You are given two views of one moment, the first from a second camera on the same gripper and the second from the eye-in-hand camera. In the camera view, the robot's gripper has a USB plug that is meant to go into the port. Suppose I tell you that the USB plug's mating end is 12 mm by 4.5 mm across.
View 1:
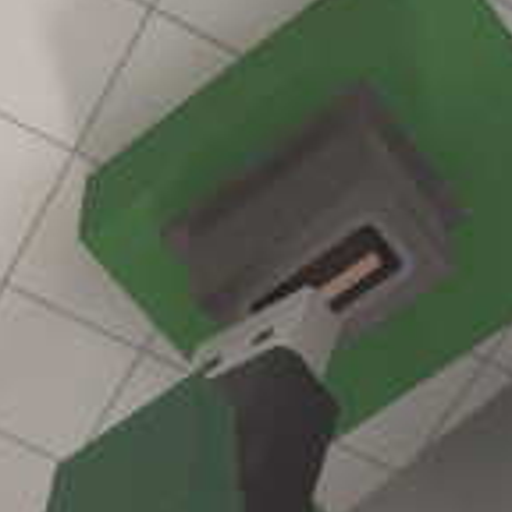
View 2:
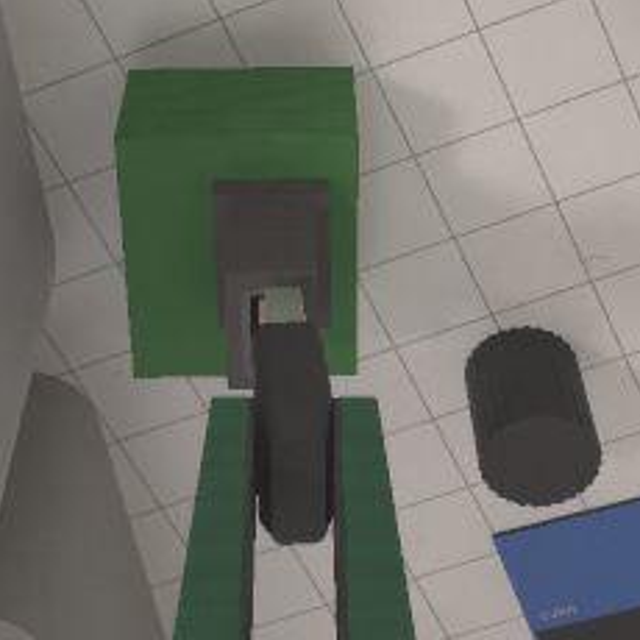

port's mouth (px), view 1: [325, 286]
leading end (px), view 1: [269, 333]
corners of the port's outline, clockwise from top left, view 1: [247, 307], [369, 220], [404, 265], [284, 349]
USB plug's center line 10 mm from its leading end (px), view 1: [241, 401]
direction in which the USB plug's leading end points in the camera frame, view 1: [0.26, -0.58, 0.77]
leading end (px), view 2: [282, 333]
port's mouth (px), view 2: [271, 333]
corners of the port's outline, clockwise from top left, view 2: [249, 295], [290, 294], [292, 371], [252, 372]
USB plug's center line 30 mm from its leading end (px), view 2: [298, 485]
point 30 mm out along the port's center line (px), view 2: [266, 545]
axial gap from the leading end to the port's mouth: 5 mm
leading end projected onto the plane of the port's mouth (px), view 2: [283, 302]
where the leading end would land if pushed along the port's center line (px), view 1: [265, 307]

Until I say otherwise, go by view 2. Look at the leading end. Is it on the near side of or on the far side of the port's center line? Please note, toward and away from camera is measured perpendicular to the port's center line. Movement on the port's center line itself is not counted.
near side

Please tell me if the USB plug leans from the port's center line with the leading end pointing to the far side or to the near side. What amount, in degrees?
far side, 16 degrees

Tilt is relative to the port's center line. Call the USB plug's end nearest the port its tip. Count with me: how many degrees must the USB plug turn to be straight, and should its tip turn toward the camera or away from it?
16 degrees, toward the camera.

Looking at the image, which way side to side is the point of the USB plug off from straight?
Left

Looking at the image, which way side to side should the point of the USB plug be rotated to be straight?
Right
